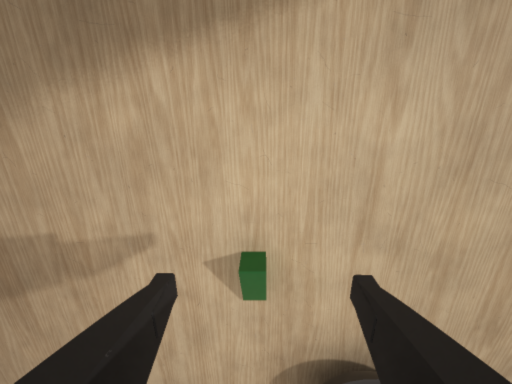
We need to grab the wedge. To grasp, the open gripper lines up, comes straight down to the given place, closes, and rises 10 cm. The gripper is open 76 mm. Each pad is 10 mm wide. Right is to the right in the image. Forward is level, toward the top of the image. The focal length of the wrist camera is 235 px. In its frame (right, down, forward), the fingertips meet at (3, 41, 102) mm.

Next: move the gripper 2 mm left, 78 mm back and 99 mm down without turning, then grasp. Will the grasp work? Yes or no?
Yes

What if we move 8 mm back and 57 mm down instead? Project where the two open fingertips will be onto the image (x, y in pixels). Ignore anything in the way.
(206, 235) and (319, 236)

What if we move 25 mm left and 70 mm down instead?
(175, 217) and (280, 217)
